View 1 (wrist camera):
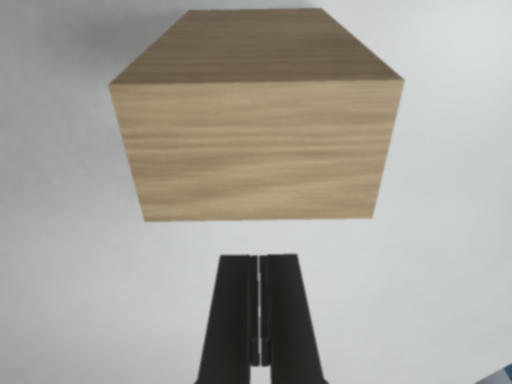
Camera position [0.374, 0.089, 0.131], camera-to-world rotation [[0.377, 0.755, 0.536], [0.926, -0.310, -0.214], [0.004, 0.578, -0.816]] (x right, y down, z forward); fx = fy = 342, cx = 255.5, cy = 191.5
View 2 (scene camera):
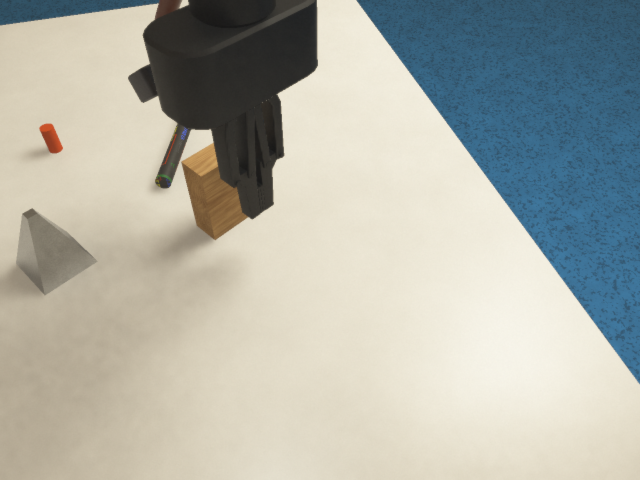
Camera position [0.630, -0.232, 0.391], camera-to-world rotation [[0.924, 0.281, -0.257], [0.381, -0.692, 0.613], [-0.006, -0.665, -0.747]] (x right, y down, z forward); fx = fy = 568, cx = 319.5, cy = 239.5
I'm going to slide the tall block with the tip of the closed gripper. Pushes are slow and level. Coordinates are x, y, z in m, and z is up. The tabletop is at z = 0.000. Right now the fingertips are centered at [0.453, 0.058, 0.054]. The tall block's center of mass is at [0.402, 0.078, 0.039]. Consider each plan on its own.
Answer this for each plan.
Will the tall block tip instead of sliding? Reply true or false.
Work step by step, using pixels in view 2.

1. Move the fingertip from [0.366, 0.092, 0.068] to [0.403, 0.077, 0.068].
Center of mass: [218, 190]
Path: [186, 146] to [214, 166]
The push is 0.068 m up, and the edge of the base is 0.014 m past the center of mass.
Tipping takes table friction over about 0.2, and most tables have more.
Answer: true

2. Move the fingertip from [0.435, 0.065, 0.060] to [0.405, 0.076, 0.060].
Center of mass: [218, 190]
Path: [242, 192] to [218, 175]
The push is 0.060 m up, and the edge of the base is 0.014 m past the center of mass.
Tipping takes table friction over about 0.2, and most tables have more.
Answer: true
